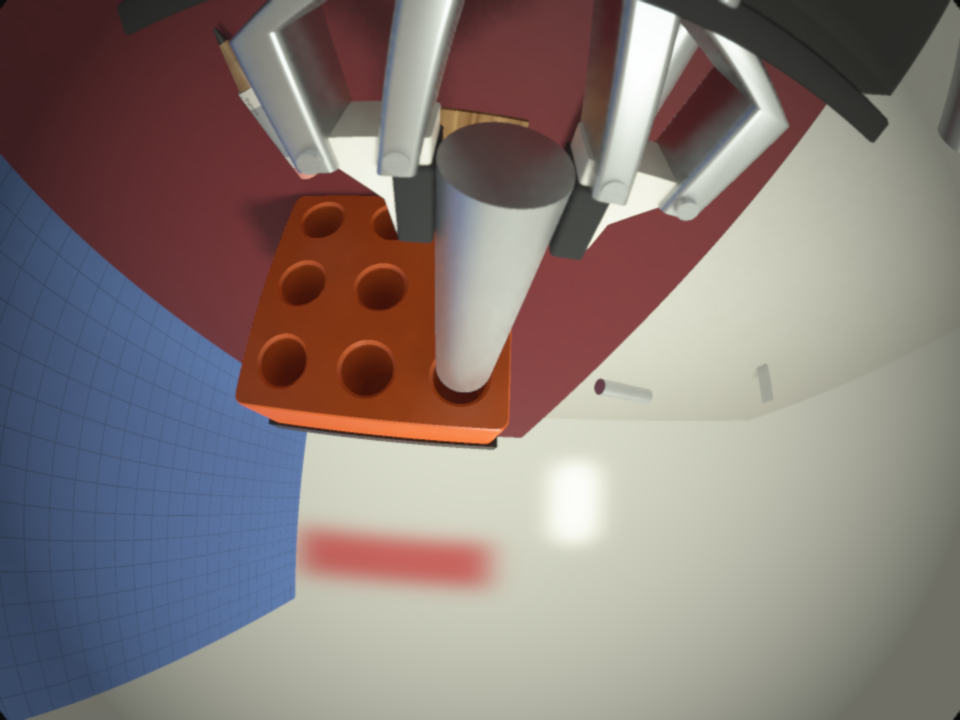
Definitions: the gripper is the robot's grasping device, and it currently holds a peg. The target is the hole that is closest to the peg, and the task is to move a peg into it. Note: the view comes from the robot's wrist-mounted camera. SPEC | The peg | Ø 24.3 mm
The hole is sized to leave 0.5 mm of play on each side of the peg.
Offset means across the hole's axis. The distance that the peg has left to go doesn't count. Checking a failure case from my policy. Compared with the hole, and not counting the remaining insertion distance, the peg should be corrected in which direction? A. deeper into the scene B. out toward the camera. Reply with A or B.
B
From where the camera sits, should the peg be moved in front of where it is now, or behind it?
in front
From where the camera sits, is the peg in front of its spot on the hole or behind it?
behind
